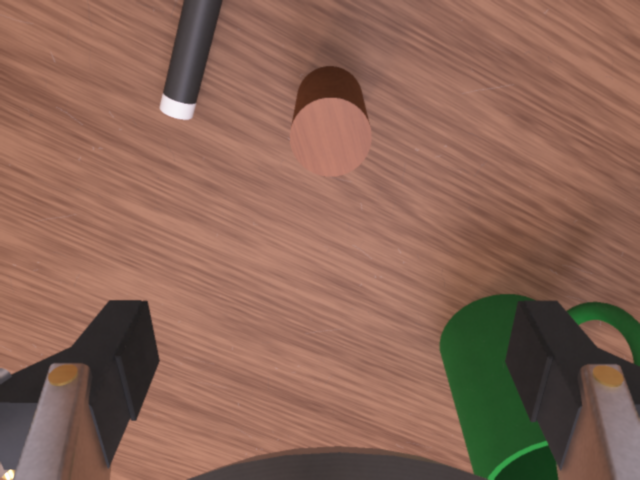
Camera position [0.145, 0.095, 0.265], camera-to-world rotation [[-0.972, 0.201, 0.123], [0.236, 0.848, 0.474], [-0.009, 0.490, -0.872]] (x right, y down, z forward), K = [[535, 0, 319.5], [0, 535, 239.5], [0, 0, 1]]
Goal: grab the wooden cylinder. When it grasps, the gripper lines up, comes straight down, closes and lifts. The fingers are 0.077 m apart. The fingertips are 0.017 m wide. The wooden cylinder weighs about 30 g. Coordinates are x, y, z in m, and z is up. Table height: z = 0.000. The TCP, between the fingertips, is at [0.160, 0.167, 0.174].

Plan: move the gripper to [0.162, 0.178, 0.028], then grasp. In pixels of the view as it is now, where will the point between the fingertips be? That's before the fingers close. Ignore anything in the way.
[330, 149]

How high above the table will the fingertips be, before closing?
0.028 m

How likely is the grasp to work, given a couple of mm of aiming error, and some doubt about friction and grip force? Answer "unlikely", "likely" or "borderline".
borderline

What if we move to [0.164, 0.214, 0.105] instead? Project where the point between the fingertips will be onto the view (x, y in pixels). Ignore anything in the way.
[348, 310]
